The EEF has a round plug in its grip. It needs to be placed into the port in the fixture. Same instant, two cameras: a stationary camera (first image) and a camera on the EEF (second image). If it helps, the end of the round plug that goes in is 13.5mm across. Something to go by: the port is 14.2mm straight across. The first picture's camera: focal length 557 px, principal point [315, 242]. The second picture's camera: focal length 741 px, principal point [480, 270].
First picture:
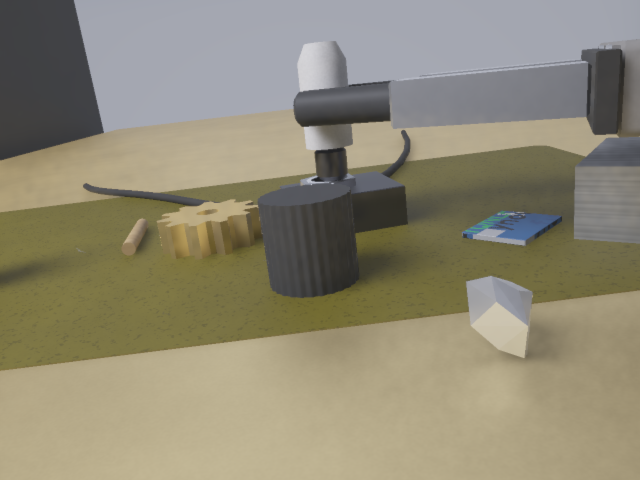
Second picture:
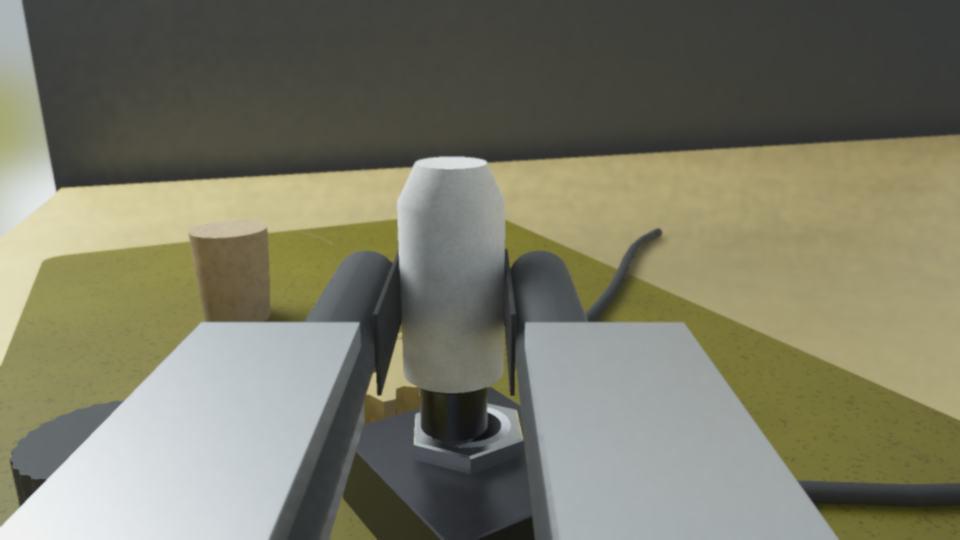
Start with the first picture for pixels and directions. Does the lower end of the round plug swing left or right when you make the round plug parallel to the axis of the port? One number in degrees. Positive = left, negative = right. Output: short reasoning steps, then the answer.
Lower end at [332, 178]
50 mm back along its center line: [321, 55]
If it were straight, that would be at [319, 56]
The difference has a component of 2.0 px right
At about 2.5 px/mm, that's 2.0 / 2.5 = 0.8 mm
Its top leans asin(0.8 / 50) = 1° that way, so its lower end points left
Final answer: -1
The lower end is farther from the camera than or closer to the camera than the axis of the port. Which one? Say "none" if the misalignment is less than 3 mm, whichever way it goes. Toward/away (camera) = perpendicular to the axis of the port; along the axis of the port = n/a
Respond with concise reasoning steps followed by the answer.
The first picture: lower end at [332, 178], port at [327, 178]
The second picture: lower end at [454, 433], port at [467, 425]
Let g be the gap along the axis, d the offset away from the first picture's camera, and s the offset to the right in the first picture
s ≈ 2.4 mm
In the first picture it looks -0.5 mm out along the axis: 0.98 g + 0.19 d = -0.5
In the second picture it looks -2.7 mm across the axis (right is positive): 0.94 d + 0.35 s = -2.7
Solving: g = 0.2 mm, d = -3.8 mm
Final answer: closer
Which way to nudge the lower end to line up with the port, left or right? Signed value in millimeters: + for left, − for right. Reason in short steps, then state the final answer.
Lower end at [332, 178], port at [327, 178]
Gap along the axis ≈ 0.2 mm
Pushed straight in, it lands at [332, 179]
Its miss has a component of 5.5 px right
Scale that way ≈ 2.33 px/mm
Offset = 5.5 / 2.33 = 2.4 mm
Final answer: 2.4
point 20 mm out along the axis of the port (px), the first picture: [321, 131]
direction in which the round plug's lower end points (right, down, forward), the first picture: [0.10, 0.95, 0.29]
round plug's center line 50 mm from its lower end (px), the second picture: [451, 189]
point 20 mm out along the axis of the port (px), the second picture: [465, 335]
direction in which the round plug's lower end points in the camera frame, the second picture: [0.00, 0.95, 0.30]
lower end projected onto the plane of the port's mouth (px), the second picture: [454, 434]
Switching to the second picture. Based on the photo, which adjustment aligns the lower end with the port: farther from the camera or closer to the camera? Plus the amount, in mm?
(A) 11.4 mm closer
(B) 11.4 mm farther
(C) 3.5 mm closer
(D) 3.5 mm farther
D
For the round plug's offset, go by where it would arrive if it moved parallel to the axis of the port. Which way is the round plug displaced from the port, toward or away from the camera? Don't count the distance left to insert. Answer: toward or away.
toward
